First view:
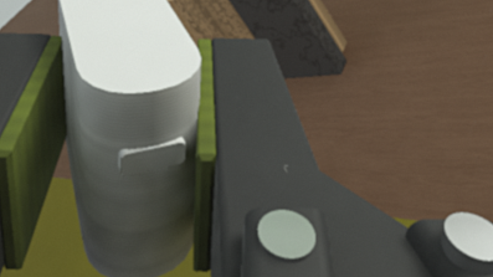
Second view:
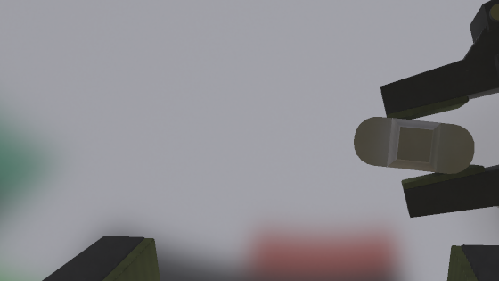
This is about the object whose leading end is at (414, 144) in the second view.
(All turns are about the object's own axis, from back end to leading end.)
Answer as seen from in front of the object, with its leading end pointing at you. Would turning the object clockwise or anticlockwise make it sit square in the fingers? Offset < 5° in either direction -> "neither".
Anticlockwise

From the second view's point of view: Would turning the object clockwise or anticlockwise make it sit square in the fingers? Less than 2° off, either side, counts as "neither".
Anticlockwise

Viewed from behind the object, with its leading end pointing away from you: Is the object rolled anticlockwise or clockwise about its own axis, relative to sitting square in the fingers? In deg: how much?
Anticlockwise, 19°

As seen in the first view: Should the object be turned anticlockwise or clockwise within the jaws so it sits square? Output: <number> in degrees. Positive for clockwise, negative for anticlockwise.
19
